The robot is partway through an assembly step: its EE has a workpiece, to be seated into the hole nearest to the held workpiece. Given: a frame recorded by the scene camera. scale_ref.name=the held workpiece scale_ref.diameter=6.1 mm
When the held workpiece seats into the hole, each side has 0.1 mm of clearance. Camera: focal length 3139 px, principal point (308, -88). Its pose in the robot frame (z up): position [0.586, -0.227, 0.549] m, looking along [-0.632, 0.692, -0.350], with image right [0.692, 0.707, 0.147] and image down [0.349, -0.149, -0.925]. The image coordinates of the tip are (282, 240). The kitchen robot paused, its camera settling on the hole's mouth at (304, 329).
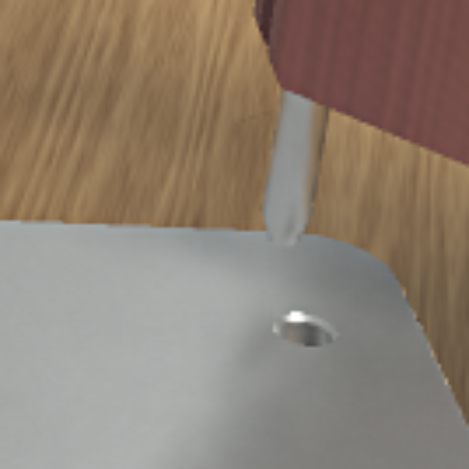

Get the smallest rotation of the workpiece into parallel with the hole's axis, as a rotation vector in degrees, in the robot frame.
[0, 0, 0]
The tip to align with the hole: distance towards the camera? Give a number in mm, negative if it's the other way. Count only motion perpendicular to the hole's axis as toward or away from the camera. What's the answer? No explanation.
10
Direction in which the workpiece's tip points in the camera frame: [-0.15, 0.93, 0.35]
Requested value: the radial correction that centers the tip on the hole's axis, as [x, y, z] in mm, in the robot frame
[9.6, -4.4, 0.0]
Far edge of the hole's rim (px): (306, 317)
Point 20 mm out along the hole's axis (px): (330, 175)
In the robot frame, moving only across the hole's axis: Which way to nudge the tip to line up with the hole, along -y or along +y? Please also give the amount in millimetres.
-y, 4 mm
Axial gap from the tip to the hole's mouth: 6 mm
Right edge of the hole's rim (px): (331, 334)
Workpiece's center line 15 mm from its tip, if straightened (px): (300, 125)
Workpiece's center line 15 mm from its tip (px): (300, 125)
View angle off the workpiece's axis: 64°
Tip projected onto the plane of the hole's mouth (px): (274, 286)
